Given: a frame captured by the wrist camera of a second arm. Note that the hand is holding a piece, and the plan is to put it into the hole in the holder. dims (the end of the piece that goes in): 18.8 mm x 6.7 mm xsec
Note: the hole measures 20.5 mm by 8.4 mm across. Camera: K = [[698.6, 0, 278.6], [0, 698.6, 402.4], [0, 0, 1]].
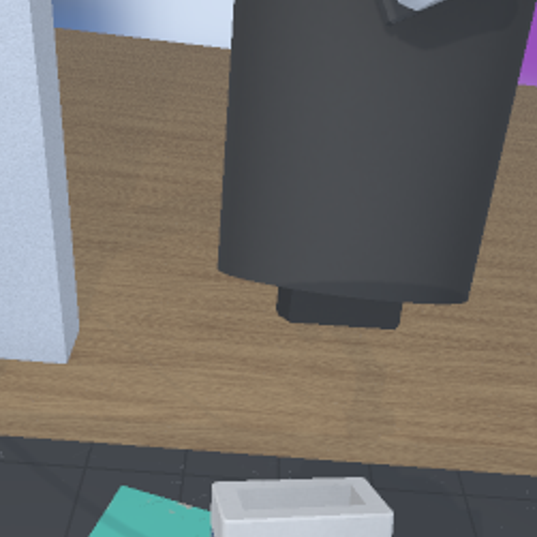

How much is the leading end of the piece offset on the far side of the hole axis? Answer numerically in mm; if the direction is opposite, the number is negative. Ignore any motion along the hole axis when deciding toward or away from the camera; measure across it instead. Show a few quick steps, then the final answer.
Tip at [336, 322], hole at [300, 496]
Gap along the axis ≈ 28.9 mm
Pushed straight in, it lands at [324, 489]
Its miss has a component of 9.0 px further from the camera
Scale that way ≈ 2.34 px/mm
Offset = 9.0 / 2.34 = 3.8 mm
=> 3.8

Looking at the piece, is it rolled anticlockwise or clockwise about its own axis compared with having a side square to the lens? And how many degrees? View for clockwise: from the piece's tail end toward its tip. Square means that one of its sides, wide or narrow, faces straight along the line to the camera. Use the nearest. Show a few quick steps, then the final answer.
Across its tip, its midline runs from [284, 318] to [386, 326]
Square to the camera, that would run from [281, 315] to [392, 330]
So it's rolled about 23° anticlockwise
=> 23 degrees anticlockwise

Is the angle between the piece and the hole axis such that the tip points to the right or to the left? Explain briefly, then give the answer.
Tip at [336, 322]
30 mm back along its center line: [365, 123]
If it were straight, that would be at [351, 122]
The difference has a component of 14.1 px to the right
At about 6.75 px/mm, that's 14.1 / 6.75 = 2.1 mm
Its tail end leans asin(2.1 / 30) = 4° that way, so its tip points to the left
=> left

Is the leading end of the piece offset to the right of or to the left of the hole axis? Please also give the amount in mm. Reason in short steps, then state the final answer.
Tip at [336, 322], hole at [300, 496]
Gap along the axis ≈ 28.9 mm
Pushed straight in, it lands at [324, 489]
Its miss has a component of 23.7 px to the right
Scale that way ≈ 5.92 px/mm
Offset = 23.7 / 5.92 = 4.0 mm
=> 4.0 mm right

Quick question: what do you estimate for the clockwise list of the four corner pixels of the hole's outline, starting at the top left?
[235, 488], [351, 484], [366, 504], [243, 509]

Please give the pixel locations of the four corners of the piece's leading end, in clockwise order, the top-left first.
[278, 315], [378, 322], [395, 330], [290, 322]

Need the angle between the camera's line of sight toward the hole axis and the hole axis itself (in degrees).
67

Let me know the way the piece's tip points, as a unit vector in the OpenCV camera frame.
[-0.12, 0.96, 0.27]

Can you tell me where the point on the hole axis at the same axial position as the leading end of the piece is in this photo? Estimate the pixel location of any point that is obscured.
[311, 325]
